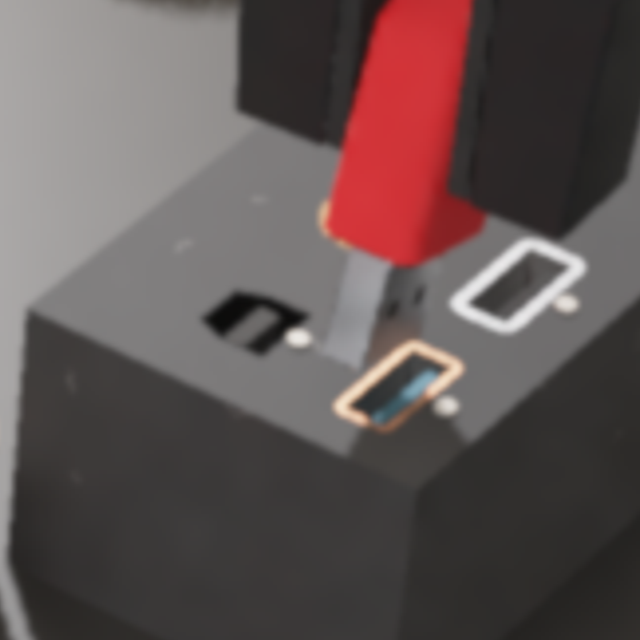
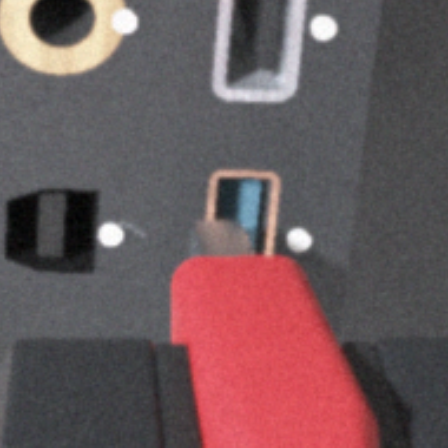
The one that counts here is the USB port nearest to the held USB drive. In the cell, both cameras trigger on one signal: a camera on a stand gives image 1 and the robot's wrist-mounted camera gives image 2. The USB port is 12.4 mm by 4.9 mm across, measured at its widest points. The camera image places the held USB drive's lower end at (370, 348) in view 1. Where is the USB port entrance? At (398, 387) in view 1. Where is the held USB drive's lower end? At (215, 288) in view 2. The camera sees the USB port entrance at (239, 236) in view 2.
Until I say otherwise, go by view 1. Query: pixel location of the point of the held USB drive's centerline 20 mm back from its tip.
(423, 154)
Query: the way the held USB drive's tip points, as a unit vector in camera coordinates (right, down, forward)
[-0.17, 0.86, 0.49]
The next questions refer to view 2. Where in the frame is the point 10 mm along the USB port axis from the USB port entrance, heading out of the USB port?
(256, 316)
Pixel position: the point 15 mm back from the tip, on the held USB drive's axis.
(244, 376)
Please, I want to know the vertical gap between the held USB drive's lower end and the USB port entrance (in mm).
4.5
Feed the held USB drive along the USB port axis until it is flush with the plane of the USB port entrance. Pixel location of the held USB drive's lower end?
(209, 253)
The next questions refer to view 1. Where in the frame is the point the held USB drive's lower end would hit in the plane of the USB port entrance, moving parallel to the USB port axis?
(365, 386)
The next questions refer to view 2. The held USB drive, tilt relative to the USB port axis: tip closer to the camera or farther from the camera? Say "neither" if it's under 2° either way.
farther
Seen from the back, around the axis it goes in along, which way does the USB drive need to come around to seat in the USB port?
Clockwise
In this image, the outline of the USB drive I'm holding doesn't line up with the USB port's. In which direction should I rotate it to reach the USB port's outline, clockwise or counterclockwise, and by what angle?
Clockwise, 2°.
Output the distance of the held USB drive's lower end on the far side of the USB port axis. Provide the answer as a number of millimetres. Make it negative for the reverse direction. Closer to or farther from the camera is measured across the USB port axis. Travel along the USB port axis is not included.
1.2
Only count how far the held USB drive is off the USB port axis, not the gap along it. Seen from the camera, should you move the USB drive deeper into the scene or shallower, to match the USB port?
Shallower
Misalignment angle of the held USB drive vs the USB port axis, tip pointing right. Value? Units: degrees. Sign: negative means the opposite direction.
-4
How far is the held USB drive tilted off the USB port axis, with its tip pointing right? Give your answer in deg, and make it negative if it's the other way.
-4
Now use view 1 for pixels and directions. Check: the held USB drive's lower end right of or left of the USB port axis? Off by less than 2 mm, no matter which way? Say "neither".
left
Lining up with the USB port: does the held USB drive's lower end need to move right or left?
right
